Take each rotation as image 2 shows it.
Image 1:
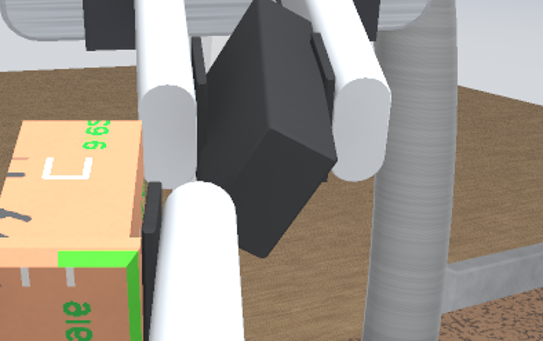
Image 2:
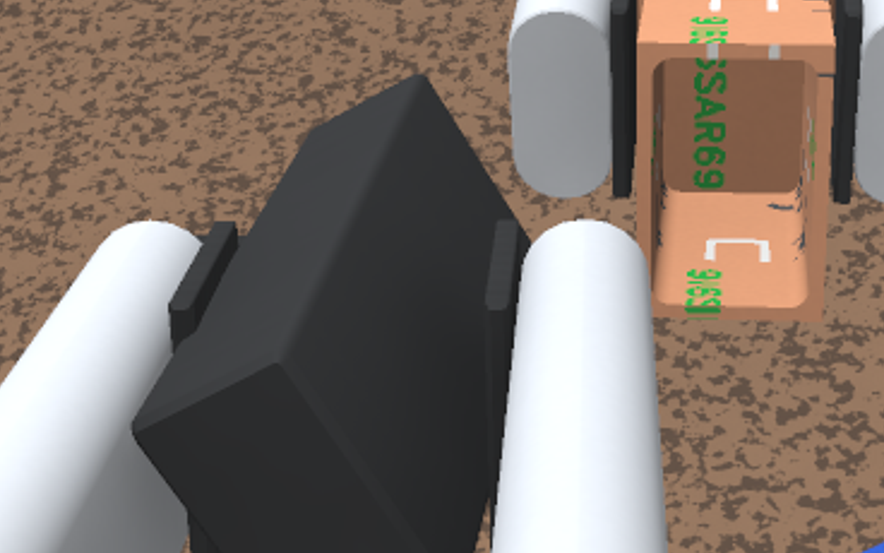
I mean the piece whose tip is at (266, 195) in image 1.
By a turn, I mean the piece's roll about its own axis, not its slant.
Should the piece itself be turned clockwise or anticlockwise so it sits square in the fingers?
clockwise

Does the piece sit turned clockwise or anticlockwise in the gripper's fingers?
anticlockwise
